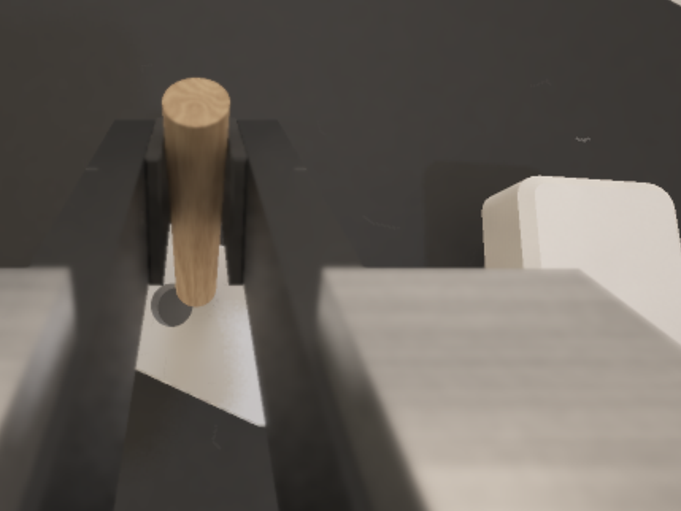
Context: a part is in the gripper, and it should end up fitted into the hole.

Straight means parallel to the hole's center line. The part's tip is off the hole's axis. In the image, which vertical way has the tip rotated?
Down
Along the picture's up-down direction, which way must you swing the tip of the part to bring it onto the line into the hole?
Upward
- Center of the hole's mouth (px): (171, 304)
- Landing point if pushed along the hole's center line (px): (196, 288)
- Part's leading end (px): (196, 287)
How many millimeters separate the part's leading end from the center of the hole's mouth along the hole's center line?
Can't tell exactly from nearly end-on: probably 0 to 15 mm. A look from the side would settle it.
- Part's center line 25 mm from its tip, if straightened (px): (189, 278)
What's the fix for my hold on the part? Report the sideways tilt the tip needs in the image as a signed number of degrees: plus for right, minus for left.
3°
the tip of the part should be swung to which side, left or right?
right
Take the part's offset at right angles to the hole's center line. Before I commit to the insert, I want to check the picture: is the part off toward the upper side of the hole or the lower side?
It's off toward the upper side in the picture.
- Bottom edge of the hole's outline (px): (171, 326)
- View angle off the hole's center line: 6°
